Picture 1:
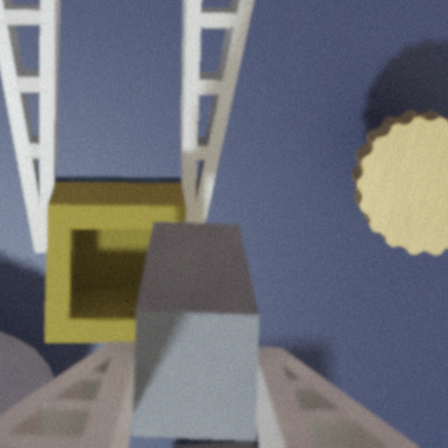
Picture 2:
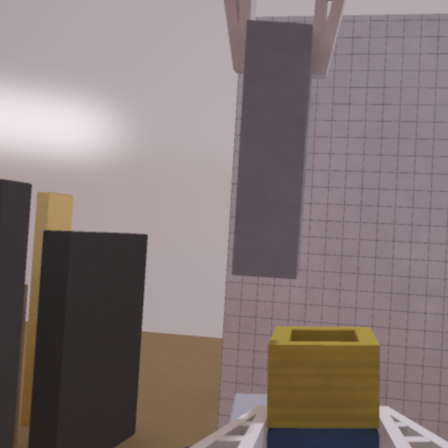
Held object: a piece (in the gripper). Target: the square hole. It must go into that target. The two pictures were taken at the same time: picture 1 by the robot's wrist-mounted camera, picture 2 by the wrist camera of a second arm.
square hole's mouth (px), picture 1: (115, 274)
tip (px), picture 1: (195, 266)
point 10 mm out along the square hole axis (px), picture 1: (114, 293)
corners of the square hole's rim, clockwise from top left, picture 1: (70, 229), (161, 230), (159, 319), (69, 318)
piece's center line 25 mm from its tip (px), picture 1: (195, 307)
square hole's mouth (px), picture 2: (323, 335)
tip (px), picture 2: (267, 272)
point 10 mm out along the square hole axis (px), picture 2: (323, 292)
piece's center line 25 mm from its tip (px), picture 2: (274, 161)
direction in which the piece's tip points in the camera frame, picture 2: [-0.07, 1.00, 0.05]
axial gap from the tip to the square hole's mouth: 15.0 mm
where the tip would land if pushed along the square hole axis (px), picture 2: (266, 339)
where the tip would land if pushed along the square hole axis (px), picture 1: (190, 239)

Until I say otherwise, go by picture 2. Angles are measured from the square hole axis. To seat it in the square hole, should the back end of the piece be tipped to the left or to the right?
left

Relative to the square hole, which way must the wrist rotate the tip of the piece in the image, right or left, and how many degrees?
Right, 3 degrees

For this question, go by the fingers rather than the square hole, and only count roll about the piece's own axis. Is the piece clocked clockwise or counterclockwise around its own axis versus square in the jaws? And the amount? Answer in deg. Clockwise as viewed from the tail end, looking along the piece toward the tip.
0°

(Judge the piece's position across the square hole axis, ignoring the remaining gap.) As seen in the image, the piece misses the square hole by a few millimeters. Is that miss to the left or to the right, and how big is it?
To the left, 13.1 mm

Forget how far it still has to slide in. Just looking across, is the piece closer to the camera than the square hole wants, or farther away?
closer

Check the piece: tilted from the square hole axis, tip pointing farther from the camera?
yes

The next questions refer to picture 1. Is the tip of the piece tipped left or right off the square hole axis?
right
